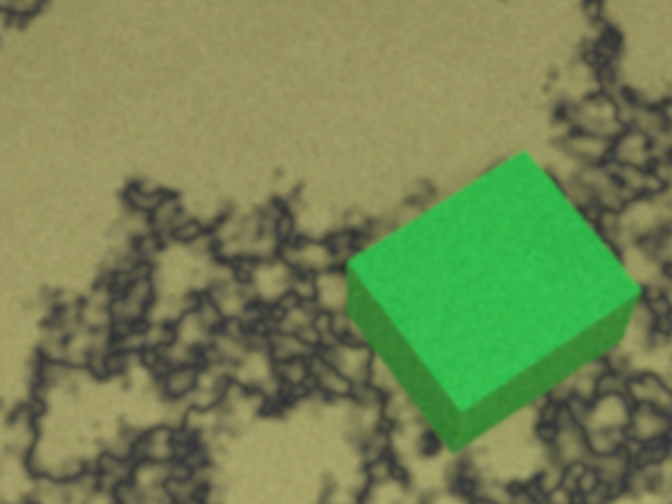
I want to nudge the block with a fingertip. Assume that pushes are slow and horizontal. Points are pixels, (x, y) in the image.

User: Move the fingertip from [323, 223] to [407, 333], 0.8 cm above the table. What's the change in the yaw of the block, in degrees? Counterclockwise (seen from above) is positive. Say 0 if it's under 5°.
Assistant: 28

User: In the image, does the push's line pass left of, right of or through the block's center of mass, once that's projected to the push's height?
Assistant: Left of it
